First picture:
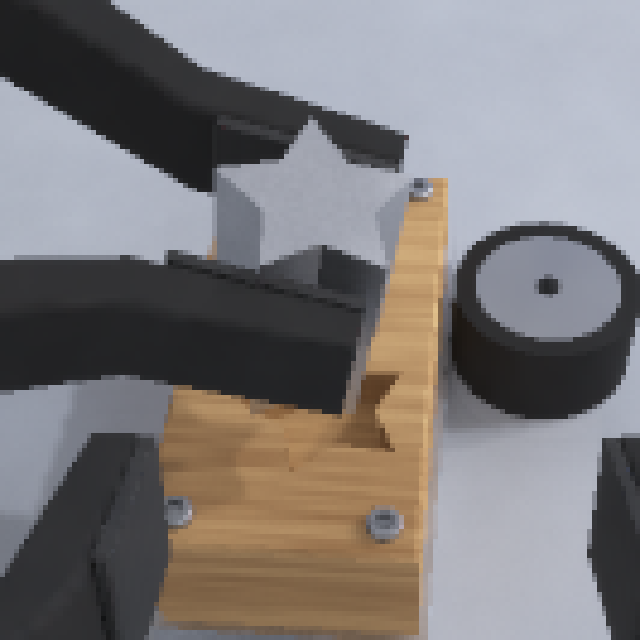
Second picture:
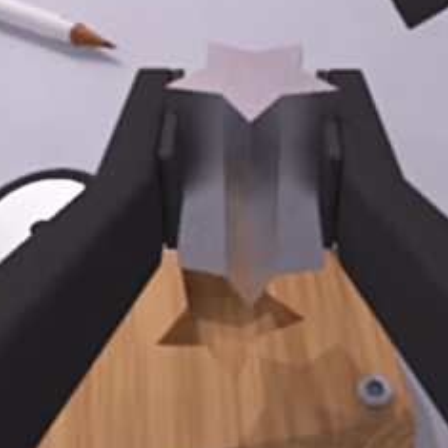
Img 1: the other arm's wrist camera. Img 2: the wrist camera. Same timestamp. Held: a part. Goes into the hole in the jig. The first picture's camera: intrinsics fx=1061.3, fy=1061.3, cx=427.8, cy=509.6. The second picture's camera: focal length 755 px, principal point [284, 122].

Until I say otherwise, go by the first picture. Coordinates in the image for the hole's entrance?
[327, 406]

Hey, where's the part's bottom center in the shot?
[298, 355]

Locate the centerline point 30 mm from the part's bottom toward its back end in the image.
[315, 217]

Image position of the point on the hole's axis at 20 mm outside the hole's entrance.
[318, 320]

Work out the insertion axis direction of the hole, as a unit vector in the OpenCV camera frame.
[-0.01, 0.56, 0.83]

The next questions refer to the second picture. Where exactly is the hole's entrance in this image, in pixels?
[228, 311]

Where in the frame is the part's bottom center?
[252, 251]

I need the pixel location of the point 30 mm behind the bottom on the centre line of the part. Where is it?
[252, 95]

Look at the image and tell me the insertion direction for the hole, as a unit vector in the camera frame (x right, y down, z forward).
[0.09, 0.72, 0.69]

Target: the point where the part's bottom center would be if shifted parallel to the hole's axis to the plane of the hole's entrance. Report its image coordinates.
[264, 315]

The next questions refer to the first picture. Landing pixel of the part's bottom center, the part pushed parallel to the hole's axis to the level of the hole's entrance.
[309, 437]

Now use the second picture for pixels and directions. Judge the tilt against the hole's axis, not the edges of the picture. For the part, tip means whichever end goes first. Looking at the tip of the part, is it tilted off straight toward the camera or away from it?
Toward

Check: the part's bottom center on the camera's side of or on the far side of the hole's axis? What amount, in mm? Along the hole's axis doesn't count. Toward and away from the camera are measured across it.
camera's side, 2.7 mm

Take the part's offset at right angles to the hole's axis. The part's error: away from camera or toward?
Toward the camera.

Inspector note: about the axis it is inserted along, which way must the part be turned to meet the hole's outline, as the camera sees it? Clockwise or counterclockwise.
counterclockwise

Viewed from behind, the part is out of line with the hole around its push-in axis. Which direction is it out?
Clockwise

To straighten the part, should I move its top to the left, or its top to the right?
Top to the left

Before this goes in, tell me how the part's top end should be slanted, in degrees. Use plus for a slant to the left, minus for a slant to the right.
+9°
